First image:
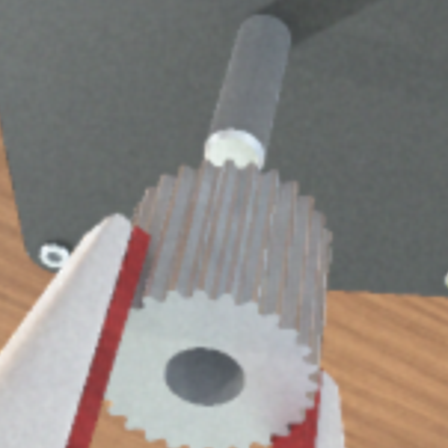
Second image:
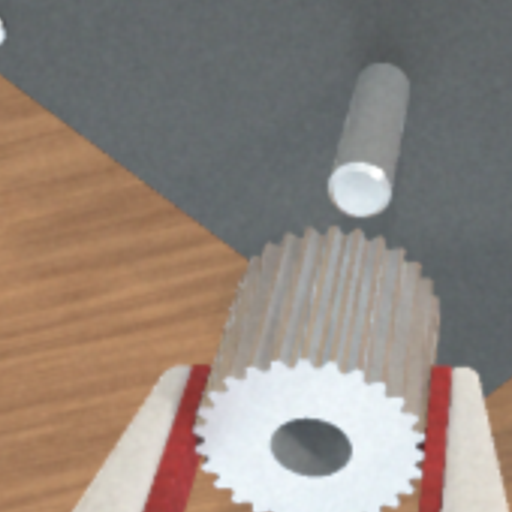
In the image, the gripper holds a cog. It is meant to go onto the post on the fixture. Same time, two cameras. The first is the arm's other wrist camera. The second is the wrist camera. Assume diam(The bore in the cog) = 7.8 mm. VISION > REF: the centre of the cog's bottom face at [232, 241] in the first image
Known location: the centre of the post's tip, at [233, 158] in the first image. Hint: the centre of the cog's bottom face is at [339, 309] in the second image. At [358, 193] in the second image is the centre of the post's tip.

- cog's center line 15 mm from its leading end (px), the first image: [213, 331]
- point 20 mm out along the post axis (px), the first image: [206, 261]
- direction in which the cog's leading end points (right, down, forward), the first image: [-0.01, -0.60, 0.80]
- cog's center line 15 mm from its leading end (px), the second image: [320, 401]
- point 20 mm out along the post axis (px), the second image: [337, 286]
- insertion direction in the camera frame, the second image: [-0.01, -0.57, 0.82]
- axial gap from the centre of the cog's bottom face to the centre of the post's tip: 19.1 mm
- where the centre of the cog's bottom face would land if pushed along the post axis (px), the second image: [359, 220]
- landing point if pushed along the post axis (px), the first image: [255, 143]
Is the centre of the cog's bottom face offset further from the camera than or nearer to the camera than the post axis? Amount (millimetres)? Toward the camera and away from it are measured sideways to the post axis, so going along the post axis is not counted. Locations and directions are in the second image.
further, 3.7 mm
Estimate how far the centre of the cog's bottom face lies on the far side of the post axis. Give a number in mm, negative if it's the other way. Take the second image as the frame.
+3.7
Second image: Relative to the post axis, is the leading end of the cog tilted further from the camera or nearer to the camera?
nearer
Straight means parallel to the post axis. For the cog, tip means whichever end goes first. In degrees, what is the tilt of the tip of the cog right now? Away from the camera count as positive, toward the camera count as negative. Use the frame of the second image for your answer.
-2°
